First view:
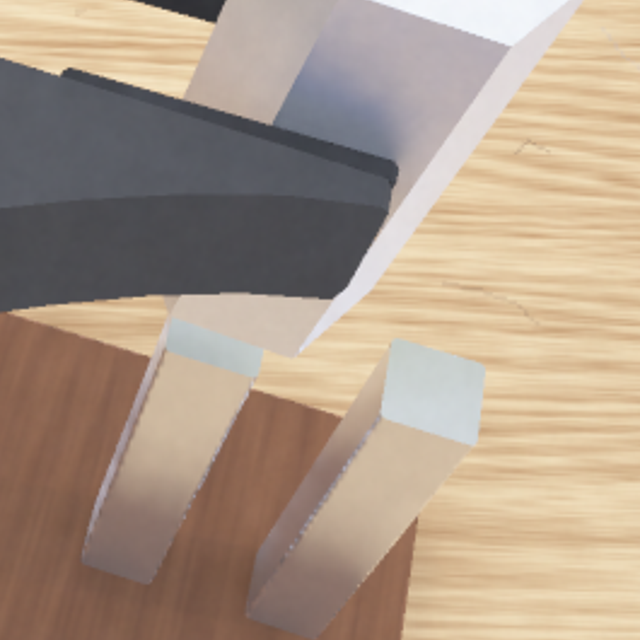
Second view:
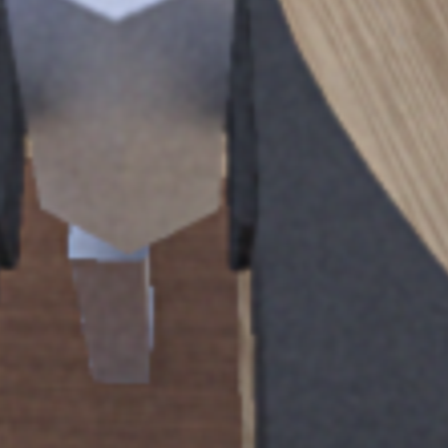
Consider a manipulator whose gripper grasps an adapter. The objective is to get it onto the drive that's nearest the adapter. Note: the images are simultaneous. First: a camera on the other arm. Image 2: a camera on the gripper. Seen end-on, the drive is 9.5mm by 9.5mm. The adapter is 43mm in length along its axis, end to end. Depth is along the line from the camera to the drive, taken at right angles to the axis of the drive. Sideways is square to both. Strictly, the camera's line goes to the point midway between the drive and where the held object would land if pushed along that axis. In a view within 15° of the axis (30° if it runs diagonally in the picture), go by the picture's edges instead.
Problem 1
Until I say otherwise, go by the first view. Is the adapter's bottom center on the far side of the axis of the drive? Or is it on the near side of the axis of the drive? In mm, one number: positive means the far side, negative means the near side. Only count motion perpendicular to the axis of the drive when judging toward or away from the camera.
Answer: -3.2

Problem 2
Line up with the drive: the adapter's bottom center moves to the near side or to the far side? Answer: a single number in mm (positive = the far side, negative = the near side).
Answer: 3.2

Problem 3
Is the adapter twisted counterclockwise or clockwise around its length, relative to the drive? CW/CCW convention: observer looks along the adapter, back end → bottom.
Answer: counterclockwise

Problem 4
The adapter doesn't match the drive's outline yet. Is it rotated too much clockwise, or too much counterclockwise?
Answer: It's rotated too much counterclockwise.

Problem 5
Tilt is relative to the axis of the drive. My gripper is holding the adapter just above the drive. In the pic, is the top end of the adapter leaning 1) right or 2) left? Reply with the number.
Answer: 1

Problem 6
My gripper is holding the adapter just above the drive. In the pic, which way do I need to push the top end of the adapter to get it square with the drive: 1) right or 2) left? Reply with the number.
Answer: 2

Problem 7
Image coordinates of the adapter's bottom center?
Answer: (250, 250)

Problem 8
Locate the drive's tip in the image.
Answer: (219, 325)

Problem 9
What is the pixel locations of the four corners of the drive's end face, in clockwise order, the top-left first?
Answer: (183, 273), (274, 300), (257, 379), (163, 350)

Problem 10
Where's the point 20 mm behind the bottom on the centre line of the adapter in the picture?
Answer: (326, 120)

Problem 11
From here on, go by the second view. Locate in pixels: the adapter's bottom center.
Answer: (130, 166)

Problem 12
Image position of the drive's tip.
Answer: (108, 224)

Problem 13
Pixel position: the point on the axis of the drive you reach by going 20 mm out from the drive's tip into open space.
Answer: (101, 153)

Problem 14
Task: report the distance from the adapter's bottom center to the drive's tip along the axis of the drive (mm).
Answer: 18.2 mm

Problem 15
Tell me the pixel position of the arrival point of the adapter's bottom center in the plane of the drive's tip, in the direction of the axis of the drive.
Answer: (134, 229)

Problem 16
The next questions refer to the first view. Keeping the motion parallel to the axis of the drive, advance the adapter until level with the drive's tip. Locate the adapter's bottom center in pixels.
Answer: (207, 349)
